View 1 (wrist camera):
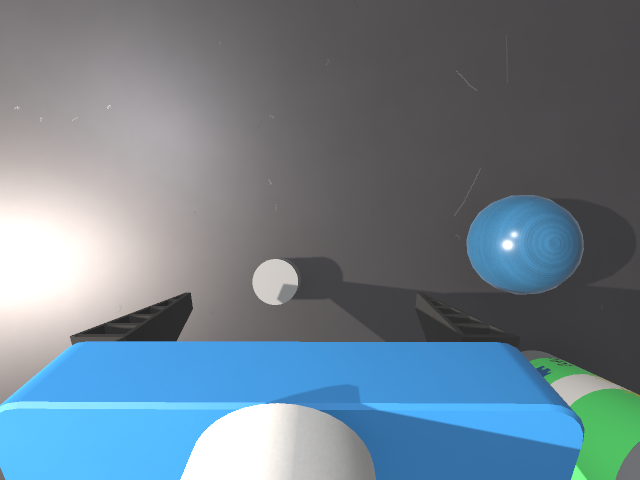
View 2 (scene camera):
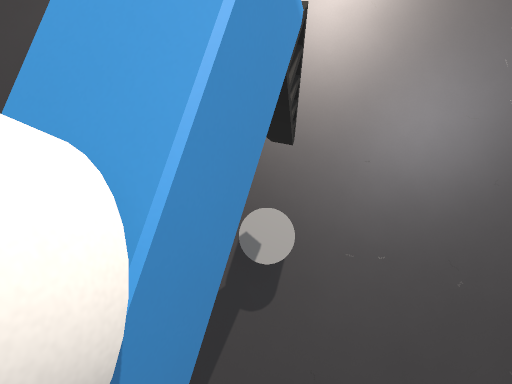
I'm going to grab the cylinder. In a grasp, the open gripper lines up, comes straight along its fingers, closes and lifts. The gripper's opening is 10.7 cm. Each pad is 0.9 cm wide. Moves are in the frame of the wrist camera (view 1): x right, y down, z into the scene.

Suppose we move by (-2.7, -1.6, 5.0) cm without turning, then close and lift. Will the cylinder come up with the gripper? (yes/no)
yes
